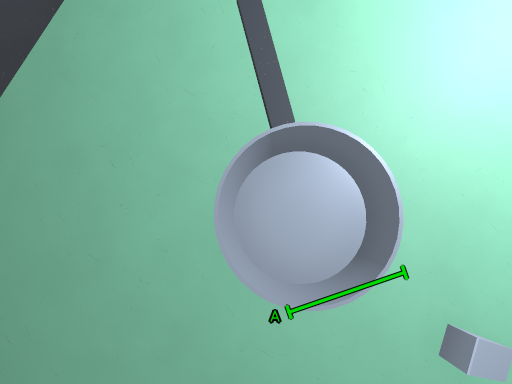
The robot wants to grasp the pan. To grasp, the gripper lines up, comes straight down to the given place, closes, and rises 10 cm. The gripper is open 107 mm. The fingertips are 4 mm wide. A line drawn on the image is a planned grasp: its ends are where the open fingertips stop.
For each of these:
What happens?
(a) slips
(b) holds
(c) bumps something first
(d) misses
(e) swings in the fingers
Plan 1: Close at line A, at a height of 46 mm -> a
